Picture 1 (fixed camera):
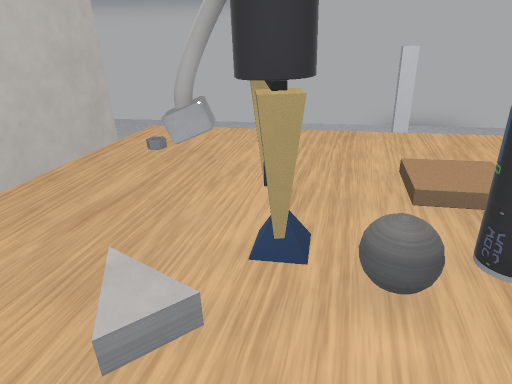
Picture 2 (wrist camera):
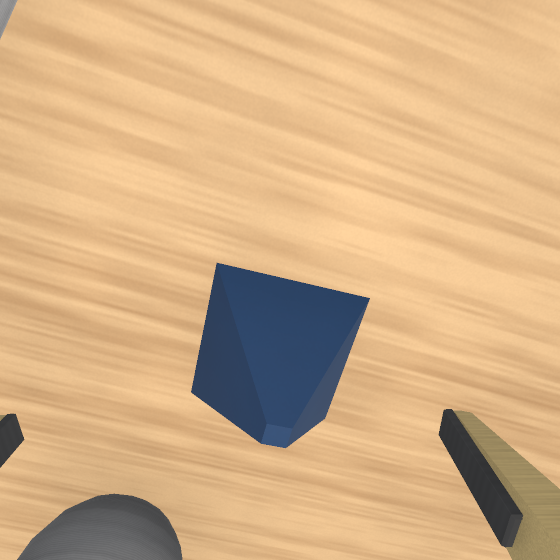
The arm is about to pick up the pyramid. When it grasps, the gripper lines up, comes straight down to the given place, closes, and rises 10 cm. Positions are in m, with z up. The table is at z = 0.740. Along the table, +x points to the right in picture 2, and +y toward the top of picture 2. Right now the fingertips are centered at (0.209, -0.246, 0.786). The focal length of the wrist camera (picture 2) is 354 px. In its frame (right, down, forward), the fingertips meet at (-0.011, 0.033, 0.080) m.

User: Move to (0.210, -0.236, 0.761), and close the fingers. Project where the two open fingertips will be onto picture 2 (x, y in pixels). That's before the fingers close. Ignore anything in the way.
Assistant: (77, 332) and (411, 330)

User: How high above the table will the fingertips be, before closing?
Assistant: 0.021 m

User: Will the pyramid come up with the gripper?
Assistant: No

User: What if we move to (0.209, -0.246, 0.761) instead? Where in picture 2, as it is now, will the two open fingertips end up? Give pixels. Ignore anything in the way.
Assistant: (78, 362) and (403, 360)

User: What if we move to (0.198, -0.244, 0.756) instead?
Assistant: (51, 348) and (363, 346)

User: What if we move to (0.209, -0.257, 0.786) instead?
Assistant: (33, 462) and (432, 457)
